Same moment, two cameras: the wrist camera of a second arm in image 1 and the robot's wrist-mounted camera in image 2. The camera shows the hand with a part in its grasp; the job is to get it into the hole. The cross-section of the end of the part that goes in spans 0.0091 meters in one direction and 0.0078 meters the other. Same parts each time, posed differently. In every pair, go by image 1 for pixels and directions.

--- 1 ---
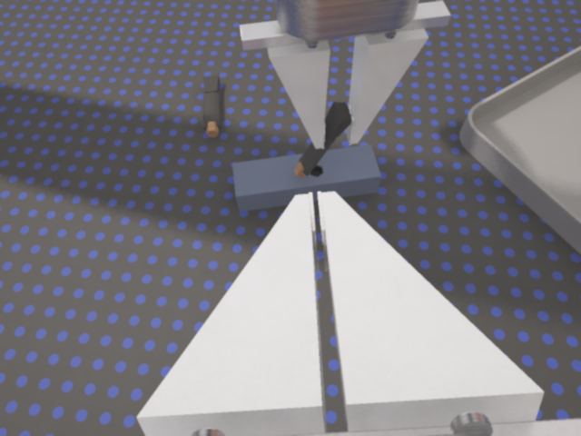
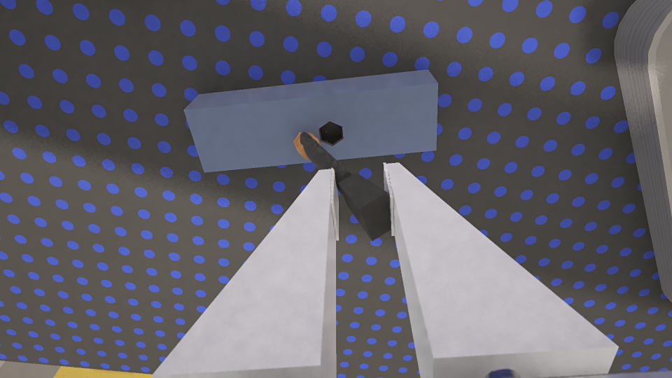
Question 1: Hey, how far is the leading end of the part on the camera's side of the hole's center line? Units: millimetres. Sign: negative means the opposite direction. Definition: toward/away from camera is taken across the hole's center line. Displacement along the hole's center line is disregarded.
3.1

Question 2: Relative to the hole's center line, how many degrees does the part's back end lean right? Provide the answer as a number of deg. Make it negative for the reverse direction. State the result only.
25

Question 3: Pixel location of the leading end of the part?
(300, 172)

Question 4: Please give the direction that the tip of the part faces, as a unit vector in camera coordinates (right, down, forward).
[-0.40, 0.50, 0.77]

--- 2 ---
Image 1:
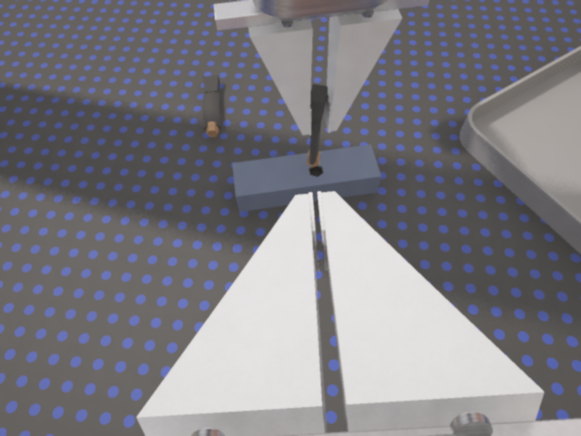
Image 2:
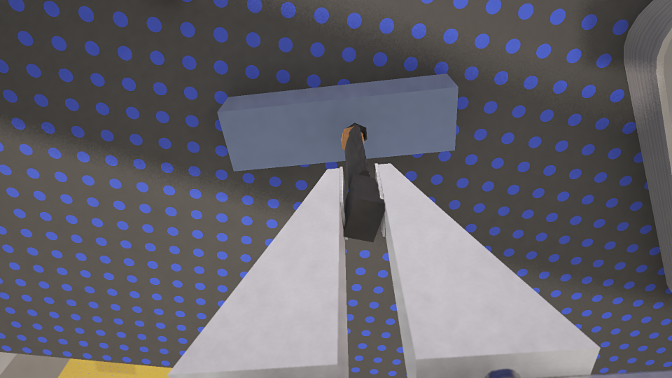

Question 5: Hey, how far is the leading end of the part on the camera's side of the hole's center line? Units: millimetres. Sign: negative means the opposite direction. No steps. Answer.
-2.1

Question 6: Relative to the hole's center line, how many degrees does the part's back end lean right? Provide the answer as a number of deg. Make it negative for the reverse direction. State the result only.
2

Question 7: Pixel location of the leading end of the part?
(313, 162)

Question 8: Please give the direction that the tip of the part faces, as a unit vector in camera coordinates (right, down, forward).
[0.00, 0.52, 0.85]

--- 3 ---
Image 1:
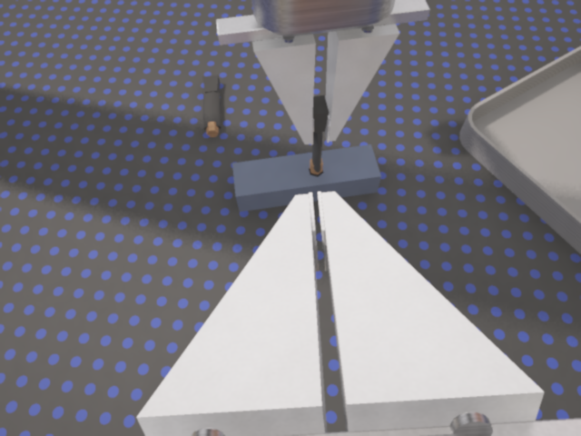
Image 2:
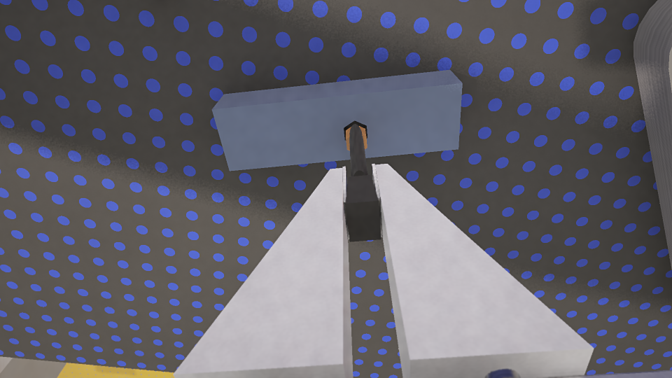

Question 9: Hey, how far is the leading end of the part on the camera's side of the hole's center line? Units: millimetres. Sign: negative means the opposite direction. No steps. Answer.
0.0

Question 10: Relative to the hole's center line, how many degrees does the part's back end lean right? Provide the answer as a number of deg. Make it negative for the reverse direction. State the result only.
0

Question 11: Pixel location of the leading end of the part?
(316, 169)

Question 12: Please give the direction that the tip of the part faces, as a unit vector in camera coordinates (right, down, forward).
[0.03, 0.50, 0.86]

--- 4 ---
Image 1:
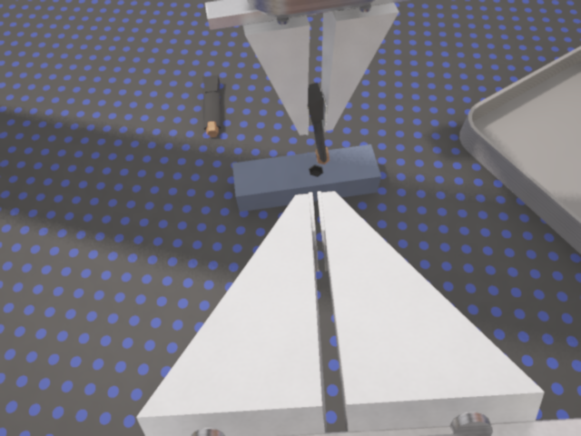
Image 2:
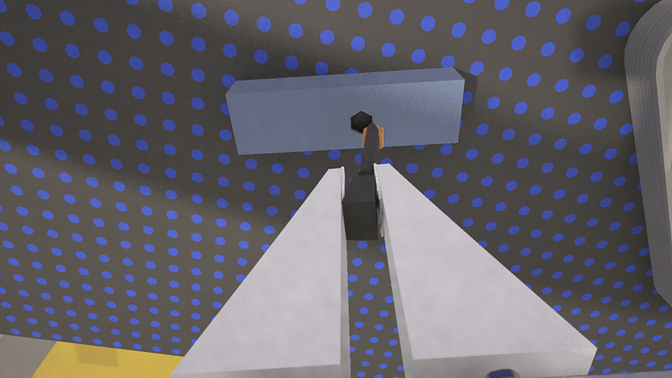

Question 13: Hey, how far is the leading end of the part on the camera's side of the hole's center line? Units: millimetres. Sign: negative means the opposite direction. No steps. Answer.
-0.9

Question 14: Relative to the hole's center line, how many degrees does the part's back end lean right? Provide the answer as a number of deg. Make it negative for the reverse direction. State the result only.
-8

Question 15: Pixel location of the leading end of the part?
(323, 159)

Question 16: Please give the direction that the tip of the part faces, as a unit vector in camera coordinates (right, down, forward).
[0.17, 0.48, 0.86]

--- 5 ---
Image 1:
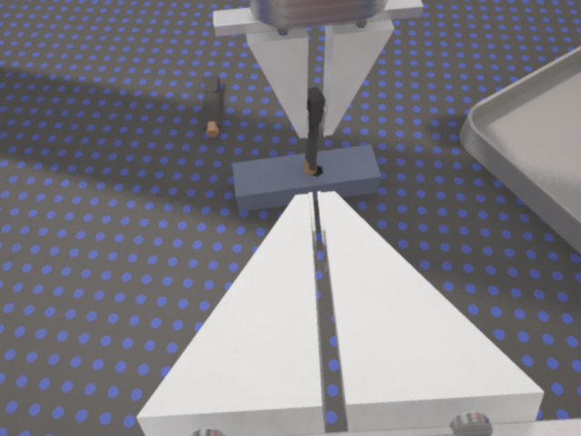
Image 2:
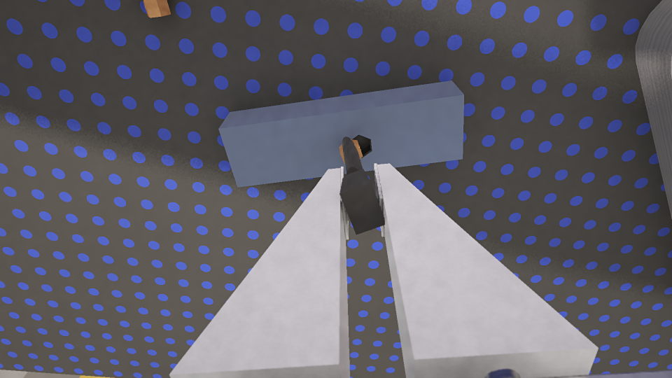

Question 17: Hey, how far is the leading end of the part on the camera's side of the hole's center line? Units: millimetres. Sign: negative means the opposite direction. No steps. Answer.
0.6

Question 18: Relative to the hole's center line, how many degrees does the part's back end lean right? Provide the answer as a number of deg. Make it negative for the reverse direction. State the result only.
2

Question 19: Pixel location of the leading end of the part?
(309, 170)

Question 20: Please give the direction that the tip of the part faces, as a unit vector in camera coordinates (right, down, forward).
[-0.01, 0.64, 0.77]
